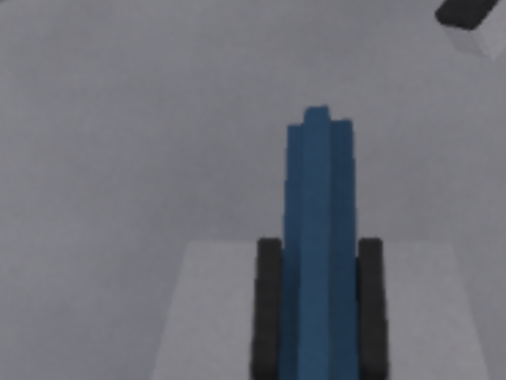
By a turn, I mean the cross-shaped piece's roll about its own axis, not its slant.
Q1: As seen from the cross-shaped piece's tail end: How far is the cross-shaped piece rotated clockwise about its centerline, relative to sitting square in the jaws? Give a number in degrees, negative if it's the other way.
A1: -8.2
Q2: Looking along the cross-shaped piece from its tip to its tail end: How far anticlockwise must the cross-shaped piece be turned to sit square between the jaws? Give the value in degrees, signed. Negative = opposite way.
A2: +8.2
